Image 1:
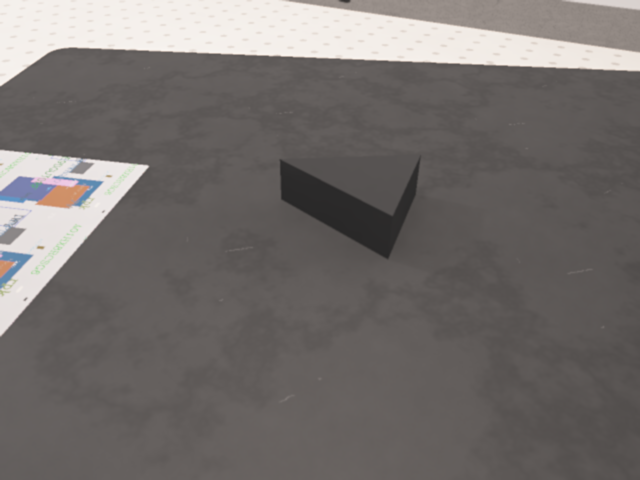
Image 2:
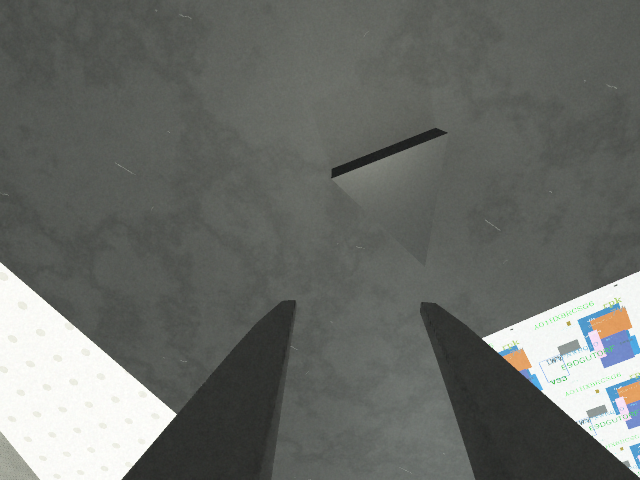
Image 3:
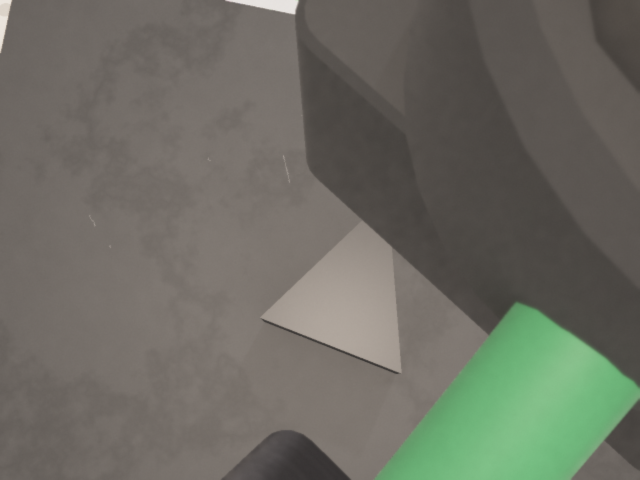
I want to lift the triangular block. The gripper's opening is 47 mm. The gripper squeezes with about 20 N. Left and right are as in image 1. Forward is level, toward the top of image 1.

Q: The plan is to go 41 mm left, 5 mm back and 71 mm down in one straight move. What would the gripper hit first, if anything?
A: Nothing
